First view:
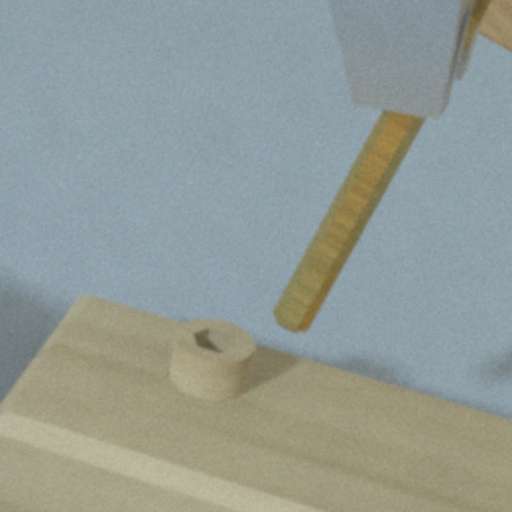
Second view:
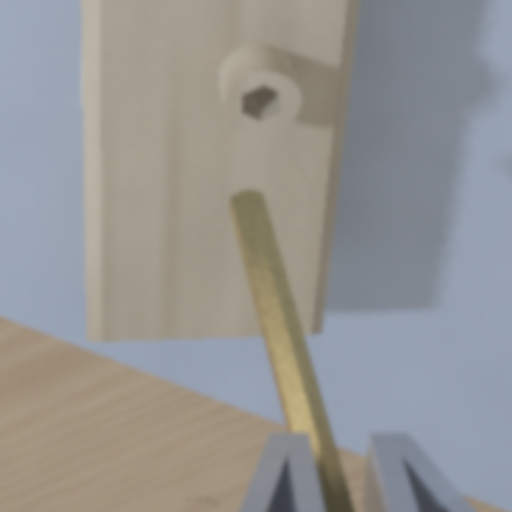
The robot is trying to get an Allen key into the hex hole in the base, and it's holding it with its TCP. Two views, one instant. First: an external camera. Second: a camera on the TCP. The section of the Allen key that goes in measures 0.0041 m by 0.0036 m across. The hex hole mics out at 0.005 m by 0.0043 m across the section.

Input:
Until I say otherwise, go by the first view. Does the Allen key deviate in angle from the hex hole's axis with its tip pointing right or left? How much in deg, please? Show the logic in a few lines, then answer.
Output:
Tip at (289, 323)
20 mm back along its center line: (375, 167)
If it were straight, that would be at (320, 157)
The difference has a component of 56.3 px right
At about 10.14 px/mm, that's 56.3 / 10.14 = 5.6 mm
Its back end leans asin(5.6 / 20) = 16° that way, so its tip points left
Final answer: 16 degrees left
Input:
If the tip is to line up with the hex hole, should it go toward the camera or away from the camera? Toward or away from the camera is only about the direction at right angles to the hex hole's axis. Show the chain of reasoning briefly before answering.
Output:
The first view: tip at (289, 323), hex hole at (215, 340)
The second view: tip at (245, 198), hex hole at (262, 103)
Let g be the gap along the axis, d the offset away from the first view's camera, and s the offset to the right in the first view
s ≈ 7.2 mm
In the first view it looks 3.1 mm out along the axis: 0.85 g + 0.53 d - 0.01 s = 3.1
In the second view it looks -3.9 mm across the axis (right is positive): 1.0 d - 0.03 s = -3.9
Solving: g = 6.0 mm, d = -3.7 mm
Final answer: Away
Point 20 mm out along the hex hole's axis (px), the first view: (242, 179)
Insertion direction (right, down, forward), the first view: [-0.05, 0.87, 0.50]
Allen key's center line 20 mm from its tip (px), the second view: (294, 376)
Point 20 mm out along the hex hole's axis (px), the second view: (291, 236)
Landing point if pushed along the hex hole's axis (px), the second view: (238, 160)
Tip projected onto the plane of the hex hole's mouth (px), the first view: (279, 371)
